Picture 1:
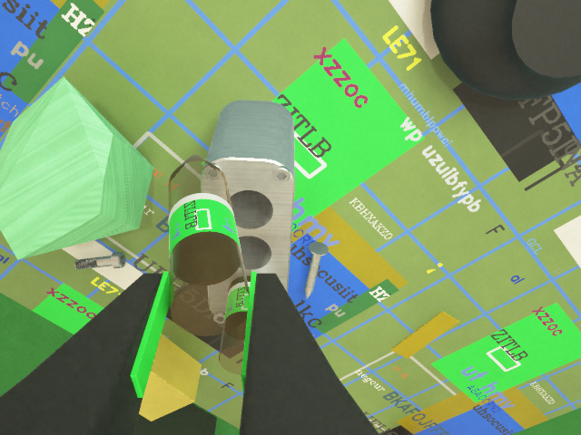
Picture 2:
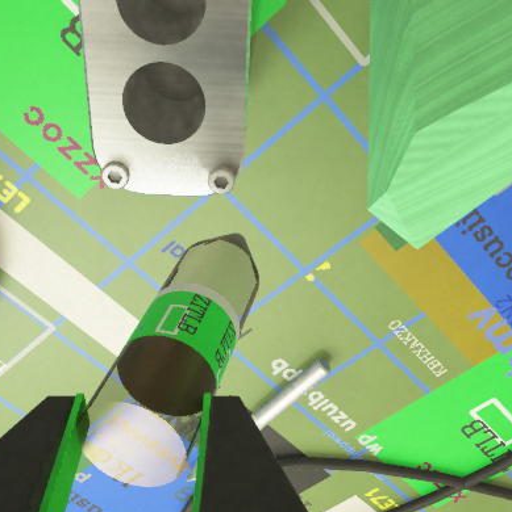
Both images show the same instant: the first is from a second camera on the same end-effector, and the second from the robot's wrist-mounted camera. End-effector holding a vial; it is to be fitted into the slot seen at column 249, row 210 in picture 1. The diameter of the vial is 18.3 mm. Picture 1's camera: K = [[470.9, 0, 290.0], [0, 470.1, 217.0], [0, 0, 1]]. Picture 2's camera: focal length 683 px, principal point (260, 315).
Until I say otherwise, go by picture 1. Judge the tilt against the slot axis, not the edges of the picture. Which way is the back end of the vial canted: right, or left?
It's canted right.

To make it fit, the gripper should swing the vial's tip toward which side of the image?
Right

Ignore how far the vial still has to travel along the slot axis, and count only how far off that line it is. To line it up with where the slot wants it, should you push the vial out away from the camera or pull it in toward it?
Push out

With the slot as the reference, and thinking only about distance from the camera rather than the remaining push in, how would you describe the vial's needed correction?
Further from the camera
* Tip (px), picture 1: (195, 160)
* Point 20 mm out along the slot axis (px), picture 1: (245, 241)
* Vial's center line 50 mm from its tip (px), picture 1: (205, 255)
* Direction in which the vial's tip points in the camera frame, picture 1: [-0.21, -0.59, 0.78]
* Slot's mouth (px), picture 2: (164, 104)
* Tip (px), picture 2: (236, 241)
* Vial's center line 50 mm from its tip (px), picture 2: (169, 371)
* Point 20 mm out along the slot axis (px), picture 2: (152, 137)
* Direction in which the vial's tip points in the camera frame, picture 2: [0.21, -0.55, 0.80]
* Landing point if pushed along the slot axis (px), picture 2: (238, 218)
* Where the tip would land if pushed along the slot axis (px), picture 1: (200, 144)
